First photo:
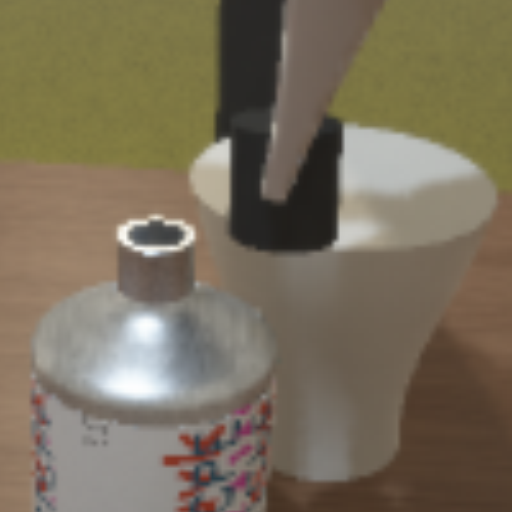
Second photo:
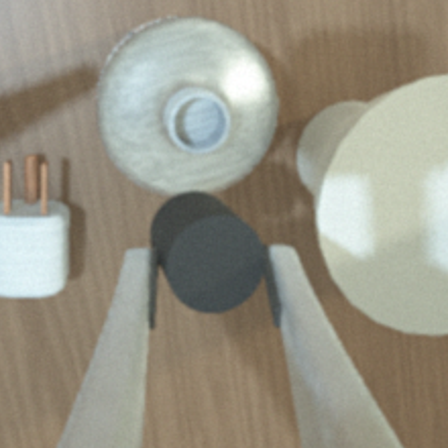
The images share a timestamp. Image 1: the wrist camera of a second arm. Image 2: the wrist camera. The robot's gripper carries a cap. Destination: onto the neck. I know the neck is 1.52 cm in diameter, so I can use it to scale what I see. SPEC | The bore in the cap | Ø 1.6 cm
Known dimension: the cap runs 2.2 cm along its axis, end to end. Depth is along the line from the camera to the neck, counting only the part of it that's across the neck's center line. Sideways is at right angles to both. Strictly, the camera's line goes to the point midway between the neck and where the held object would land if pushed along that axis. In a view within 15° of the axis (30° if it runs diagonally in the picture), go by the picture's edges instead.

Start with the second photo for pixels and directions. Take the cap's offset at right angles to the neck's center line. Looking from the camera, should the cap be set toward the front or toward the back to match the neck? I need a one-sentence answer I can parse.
It should be set toward the front.
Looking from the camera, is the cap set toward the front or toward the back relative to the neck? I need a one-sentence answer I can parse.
It is set toward the back.
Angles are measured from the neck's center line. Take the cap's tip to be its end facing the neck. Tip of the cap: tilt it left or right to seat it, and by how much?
Right by 6.5°
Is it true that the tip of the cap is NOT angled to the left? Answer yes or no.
no
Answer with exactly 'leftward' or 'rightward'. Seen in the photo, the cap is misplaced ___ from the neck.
leftward
